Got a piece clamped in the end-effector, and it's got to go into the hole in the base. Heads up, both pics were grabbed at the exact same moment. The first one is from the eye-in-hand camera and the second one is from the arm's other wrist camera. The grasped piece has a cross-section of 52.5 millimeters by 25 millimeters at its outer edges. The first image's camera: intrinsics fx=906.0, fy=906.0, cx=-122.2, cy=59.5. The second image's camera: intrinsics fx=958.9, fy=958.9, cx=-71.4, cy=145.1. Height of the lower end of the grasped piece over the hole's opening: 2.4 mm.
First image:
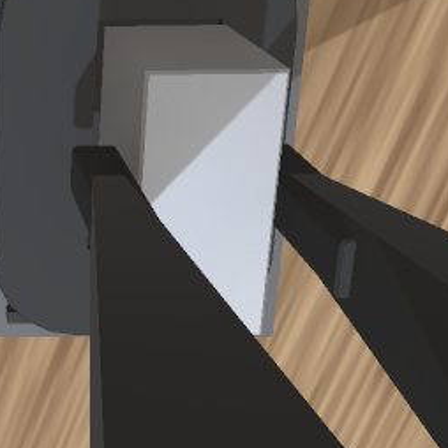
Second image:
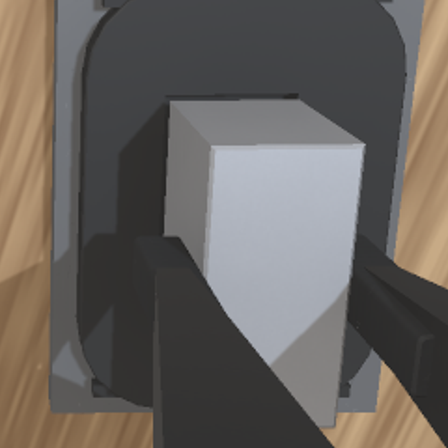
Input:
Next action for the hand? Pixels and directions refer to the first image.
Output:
It's lined up and straight, so push it straight in.
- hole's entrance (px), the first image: x=152, y=138
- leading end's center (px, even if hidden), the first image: x=156, y=142
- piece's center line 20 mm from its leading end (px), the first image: x=184, y=179
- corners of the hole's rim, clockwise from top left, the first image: x=97, y=20, x=222, y=18, x=203, y=248, x=87, y=249
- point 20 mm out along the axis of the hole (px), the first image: x=178, y=174
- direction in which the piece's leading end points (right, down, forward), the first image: [0.03, -0.27, 0.96]
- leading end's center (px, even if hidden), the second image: x=225, y=224
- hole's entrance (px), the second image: x=223, y=221
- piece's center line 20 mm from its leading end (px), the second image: x=253, y=262
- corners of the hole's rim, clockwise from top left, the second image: x=165, y=95, x=298, y=93, x=277, y=338, x=154, y=339
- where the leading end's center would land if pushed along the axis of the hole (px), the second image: x=222, y=220
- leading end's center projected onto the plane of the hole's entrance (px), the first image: x=153, y=138
